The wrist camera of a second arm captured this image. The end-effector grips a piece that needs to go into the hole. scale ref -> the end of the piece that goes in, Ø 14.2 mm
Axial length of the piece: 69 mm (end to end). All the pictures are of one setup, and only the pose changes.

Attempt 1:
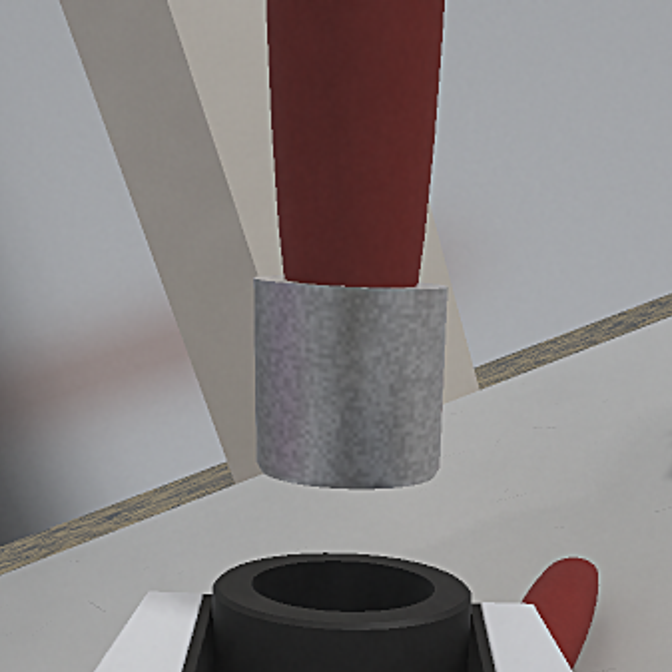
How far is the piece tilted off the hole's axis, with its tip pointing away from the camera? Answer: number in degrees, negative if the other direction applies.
0
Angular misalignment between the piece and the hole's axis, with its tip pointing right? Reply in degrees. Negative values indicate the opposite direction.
0
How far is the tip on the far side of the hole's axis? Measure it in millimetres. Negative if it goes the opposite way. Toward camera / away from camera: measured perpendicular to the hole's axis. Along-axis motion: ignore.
0.1
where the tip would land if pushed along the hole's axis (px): (345, 584)

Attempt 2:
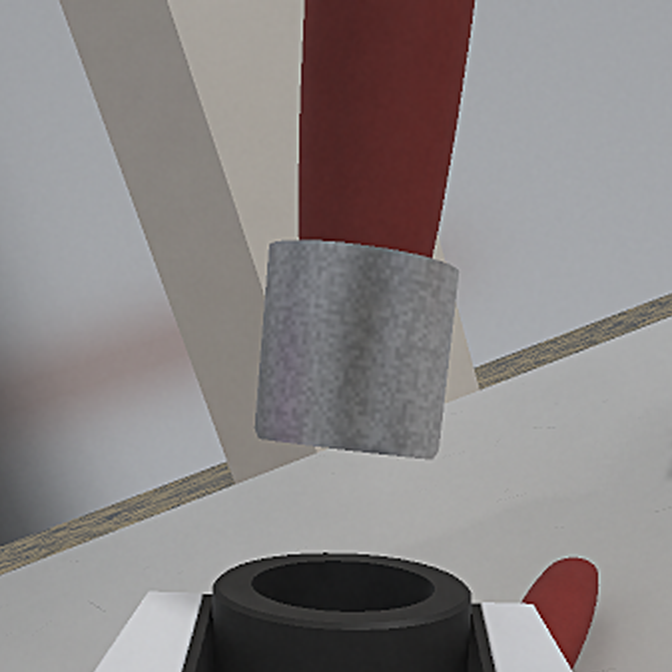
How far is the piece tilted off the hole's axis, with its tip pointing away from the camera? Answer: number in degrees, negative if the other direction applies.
-9
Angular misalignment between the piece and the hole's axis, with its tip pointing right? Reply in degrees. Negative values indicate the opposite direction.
-4
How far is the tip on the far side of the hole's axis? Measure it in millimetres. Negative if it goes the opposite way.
-0.2
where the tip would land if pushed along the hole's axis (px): (343, 585)

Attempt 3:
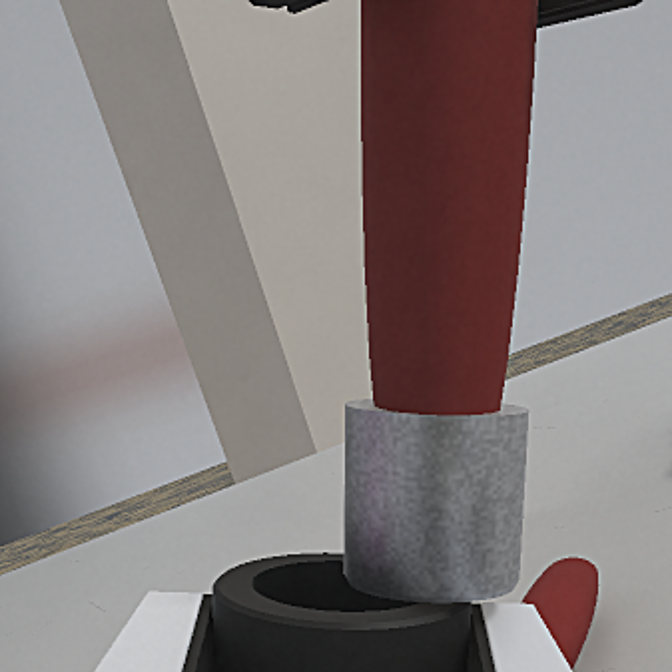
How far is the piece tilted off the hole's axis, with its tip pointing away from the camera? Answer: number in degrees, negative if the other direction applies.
-3
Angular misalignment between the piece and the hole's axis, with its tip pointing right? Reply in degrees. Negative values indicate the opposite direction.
1
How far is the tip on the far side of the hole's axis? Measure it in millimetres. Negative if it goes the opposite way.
0.2
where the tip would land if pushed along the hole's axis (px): (431, 587)

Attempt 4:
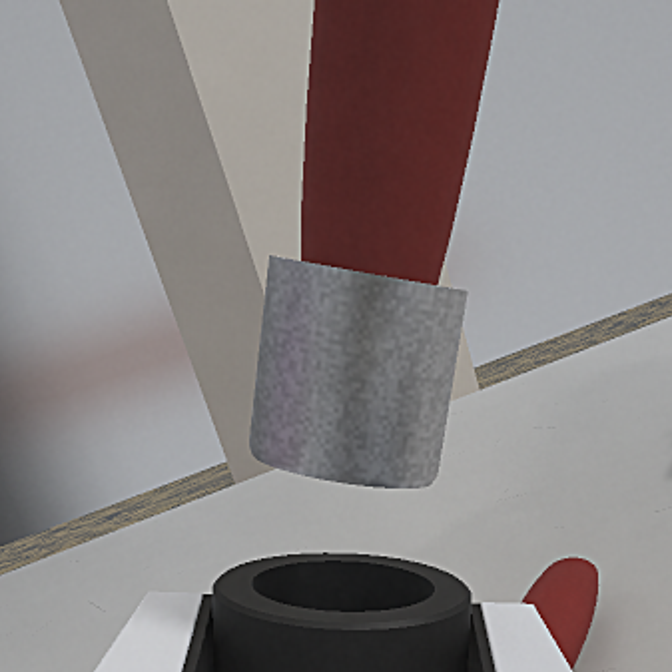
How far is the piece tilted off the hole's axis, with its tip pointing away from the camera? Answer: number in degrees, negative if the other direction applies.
-2
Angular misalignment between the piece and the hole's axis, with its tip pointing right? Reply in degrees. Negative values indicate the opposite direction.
-7
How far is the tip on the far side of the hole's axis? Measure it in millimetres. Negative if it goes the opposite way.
-3.4
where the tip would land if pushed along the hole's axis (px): (340, 596)

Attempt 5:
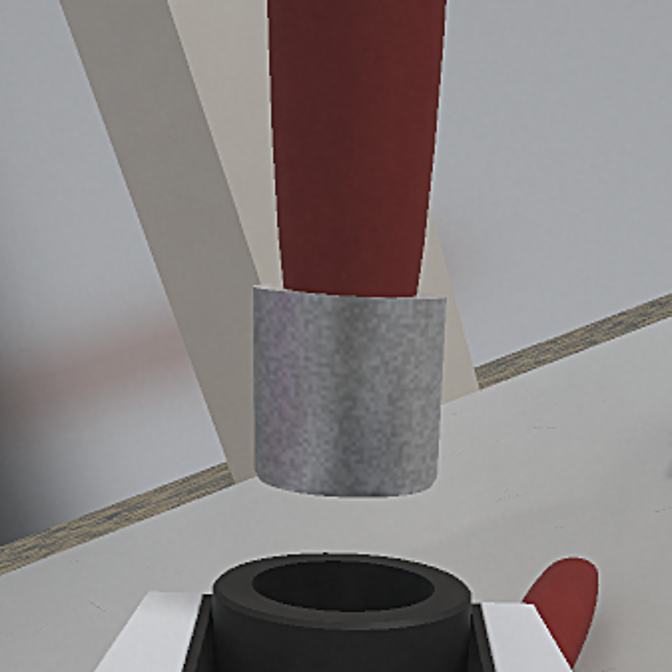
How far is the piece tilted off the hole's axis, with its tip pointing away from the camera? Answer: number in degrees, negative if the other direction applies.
0
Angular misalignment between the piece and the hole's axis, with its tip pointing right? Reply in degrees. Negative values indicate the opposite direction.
0
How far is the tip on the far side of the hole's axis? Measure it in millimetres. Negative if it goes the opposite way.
0.0
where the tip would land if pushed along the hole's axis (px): (343, 584)

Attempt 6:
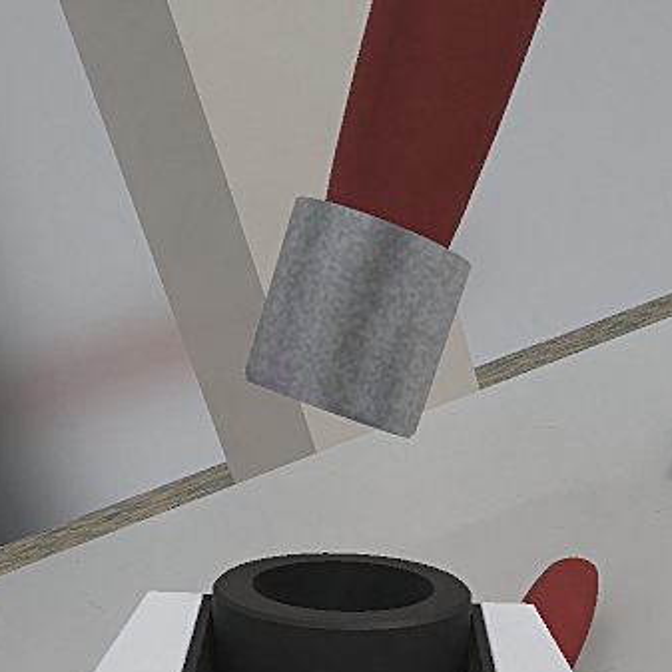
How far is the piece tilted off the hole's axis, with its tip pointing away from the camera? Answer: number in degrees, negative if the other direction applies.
-7
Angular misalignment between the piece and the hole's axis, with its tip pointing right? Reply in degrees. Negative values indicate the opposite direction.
-17
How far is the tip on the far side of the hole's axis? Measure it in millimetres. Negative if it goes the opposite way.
3.9
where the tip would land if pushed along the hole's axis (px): (326, 571)

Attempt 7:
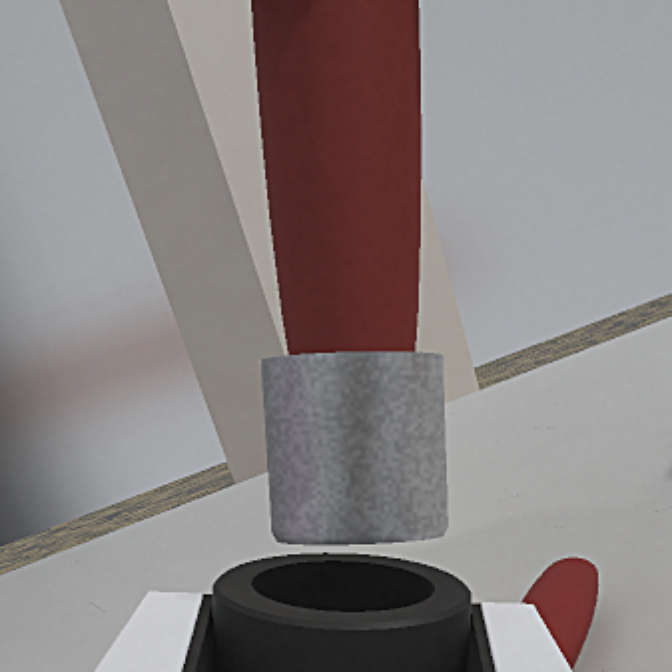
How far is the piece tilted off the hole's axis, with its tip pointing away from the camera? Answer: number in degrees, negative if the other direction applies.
-9
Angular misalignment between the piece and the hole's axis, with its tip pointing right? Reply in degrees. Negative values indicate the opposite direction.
4
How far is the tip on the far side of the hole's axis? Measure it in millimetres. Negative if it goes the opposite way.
1.2
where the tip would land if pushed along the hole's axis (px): (359, 580)
